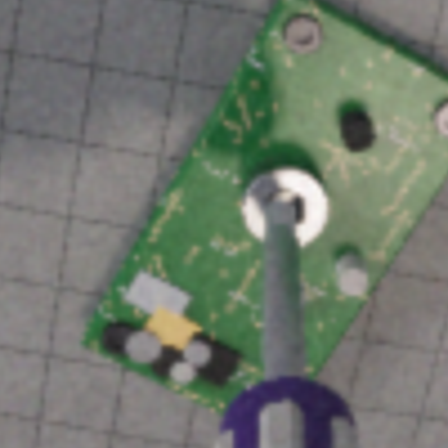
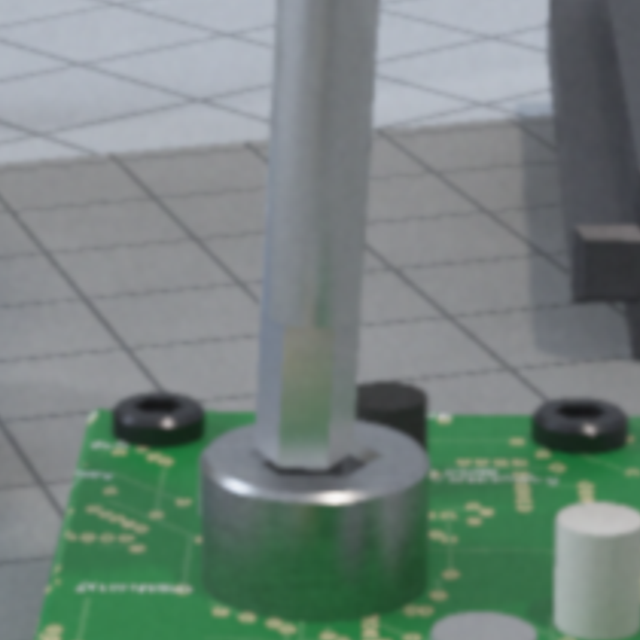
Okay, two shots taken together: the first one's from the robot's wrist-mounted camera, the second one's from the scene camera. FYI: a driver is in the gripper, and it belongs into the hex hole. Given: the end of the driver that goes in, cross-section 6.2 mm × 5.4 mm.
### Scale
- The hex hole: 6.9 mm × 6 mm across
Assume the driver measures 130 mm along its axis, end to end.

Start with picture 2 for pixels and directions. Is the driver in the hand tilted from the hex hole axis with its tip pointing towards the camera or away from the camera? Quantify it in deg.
Away, 5 degrees

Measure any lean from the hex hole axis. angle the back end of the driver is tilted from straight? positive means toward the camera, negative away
+5°

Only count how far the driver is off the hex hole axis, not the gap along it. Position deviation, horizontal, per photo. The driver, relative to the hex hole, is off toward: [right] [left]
Left

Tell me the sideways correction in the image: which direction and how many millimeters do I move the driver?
Right, 0.7 mm

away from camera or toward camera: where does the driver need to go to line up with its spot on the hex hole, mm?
away from camera, 0.9 mm

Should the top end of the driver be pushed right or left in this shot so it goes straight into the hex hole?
Left.

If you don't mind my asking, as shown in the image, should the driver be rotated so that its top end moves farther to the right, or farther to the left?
Its top end should move 3° farther to the left.
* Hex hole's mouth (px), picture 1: (285, 209)
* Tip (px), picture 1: (279, 213)
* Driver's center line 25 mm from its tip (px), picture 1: (282, 287)
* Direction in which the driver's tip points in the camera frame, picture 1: [0.03, -0.40, 0.91]
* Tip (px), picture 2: (303, 453)
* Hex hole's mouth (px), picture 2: (314, 454)
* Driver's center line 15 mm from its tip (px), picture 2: (315, 233)
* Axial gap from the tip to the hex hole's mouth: 0.4 mm
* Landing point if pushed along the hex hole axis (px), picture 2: (303, 459)
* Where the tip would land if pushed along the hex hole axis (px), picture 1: (279, 212)

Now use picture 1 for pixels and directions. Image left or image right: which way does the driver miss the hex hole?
Image left
